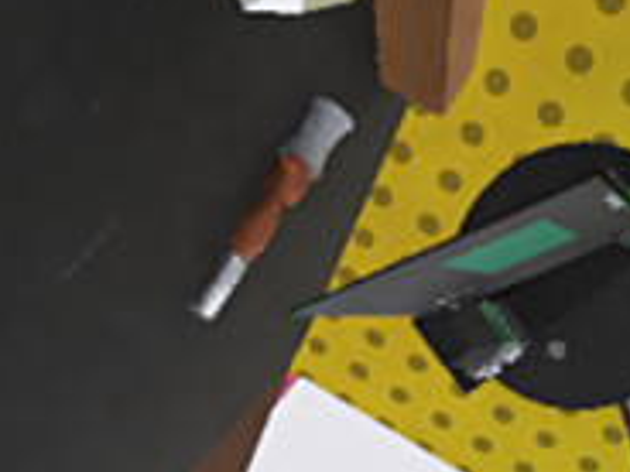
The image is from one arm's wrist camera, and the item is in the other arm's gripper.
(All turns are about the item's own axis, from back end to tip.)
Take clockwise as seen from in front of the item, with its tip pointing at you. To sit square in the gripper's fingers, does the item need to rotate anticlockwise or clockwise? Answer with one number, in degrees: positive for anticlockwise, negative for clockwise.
15.7

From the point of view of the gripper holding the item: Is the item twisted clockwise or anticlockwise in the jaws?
Anticlockwise

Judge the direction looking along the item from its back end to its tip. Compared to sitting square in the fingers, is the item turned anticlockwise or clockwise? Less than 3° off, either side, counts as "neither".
Anticlockwise
